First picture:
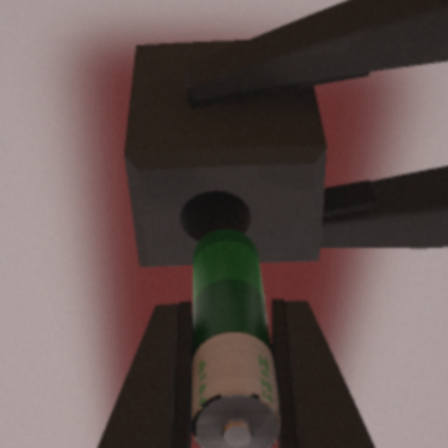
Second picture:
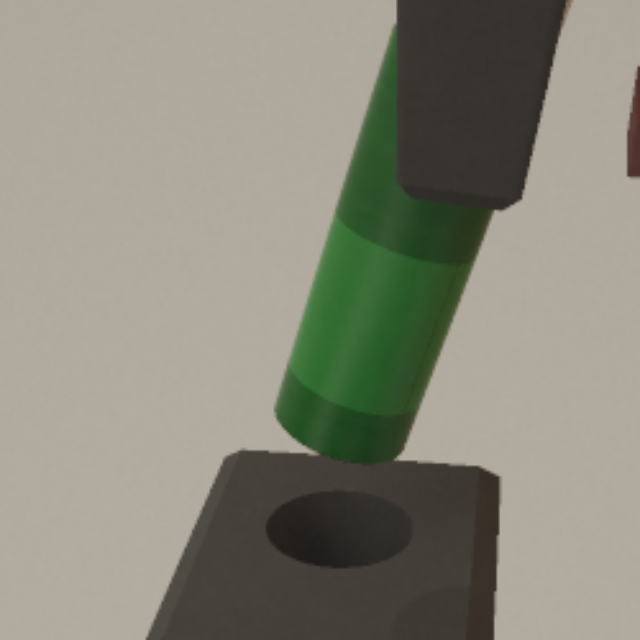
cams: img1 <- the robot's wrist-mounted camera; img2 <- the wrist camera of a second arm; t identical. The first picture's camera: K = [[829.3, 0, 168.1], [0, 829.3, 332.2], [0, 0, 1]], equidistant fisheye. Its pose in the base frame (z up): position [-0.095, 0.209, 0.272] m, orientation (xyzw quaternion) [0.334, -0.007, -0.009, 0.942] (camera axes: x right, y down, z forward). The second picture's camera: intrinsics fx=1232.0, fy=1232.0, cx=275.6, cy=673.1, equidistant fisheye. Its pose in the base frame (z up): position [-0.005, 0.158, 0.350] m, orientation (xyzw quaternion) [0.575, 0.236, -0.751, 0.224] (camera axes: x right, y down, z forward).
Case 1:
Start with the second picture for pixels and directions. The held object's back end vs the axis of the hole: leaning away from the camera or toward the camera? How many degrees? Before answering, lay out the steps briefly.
If it were straight, the held object would be seen about 63° from end-on
It's seen about 61° from end-on
Its back end leans 63 - 61 = 2° toward the camera, so its leading end points away from the camera
Answer: 2° toward
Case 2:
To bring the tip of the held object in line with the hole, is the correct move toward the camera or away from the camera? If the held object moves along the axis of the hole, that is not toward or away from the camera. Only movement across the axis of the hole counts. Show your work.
The second picture: leading end at (338, 428), hole at (339, 527)
The first picture: leading end at (225, 257), hole at (215, 218)
Let g be the gap along the axis, d the offset away from the second picture's camera, and s the offset to the right in the second picture
s ≈ -0.1 mm
In the second picture it looks 7.6 mm out along the axis: 0.85 g + 0.52 d = 7.6
In the first picture it looks 1.4 mm across the axis (right is positive): -0.99 d - 0.14 s = 1.4
Solving: g = 9.8 mm, d = -1.4 mm
Answer: away
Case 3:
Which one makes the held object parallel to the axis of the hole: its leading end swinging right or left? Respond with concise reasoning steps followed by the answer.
Leading end at (338, 428)
10 mm back along its center line: (377, 315)
If it were straight, that would be at (339, 307)
The difference has a component of 38.3 px right
At about 13.76 px/mm, that's 38.3 / 13.76 = 2.8 mm
Its back end leans asin(2.8 / 10) = 16° that way, so its leading end points left
Answer: right
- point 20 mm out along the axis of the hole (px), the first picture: (218, 303)
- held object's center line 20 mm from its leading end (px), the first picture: (230, 321)
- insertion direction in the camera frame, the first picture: [0.02, -0.75, 0.66]
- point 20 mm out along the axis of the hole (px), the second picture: (341, 298)
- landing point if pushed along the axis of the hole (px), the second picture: (338, 536)
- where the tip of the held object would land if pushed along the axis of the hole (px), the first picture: (224, 217)
